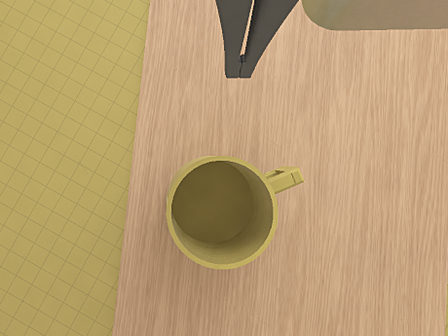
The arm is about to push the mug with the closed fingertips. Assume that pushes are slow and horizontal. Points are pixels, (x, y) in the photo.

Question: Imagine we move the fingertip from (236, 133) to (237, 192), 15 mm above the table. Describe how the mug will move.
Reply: It slides, and turns clockwise by about 15° (seen from above).
